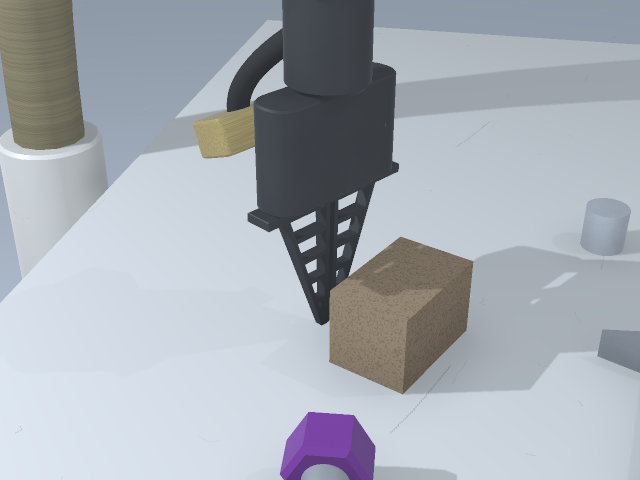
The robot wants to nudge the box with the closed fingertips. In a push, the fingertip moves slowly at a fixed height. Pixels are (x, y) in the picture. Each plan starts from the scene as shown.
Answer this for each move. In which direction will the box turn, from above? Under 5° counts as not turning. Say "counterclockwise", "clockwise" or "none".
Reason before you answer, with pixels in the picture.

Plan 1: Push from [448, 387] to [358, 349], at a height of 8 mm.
Center of mass: [401, 311]
Looking along the push, its line passes 26 mm left of the center of mass.
Pushing on the left turns it clockwise.
Answer: clockwise

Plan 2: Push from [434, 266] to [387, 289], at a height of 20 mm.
Center of mass: [401, 311]
Looking along the push, its line passes 29 mm right of the center of mass.
Pushing on the right turns it counterclockwise.
Answer: counterclockwise

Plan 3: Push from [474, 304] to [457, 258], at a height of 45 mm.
Center of mass: [401, 311]
Looking along the push, its line passes 39 mm right of the center of mass.
Pushing on the right turns it counterclockwise.
Answer: counterclockwise
